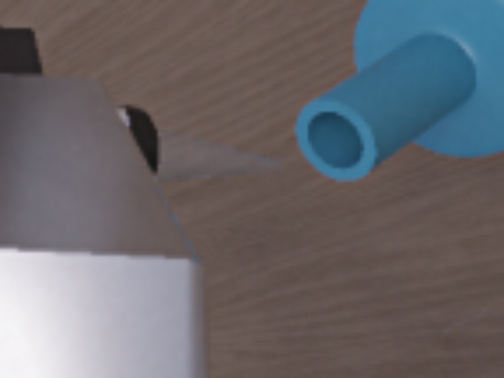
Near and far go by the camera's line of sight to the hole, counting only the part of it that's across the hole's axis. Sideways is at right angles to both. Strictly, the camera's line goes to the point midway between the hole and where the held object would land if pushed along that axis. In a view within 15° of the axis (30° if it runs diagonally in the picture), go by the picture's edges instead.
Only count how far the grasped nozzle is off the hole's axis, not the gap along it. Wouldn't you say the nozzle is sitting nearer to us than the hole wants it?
No

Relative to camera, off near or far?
Far

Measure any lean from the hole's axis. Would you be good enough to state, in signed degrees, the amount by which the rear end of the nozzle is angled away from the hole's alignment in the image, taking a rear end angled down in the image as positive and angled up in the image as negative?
-26°

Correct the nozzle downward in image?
Yes

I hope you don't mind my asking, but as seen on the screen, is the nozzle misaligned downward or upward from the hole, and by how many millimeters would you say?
Upward, 1.9 mm

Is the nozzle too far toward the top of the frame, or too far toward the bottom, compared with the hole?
Too far toward the top
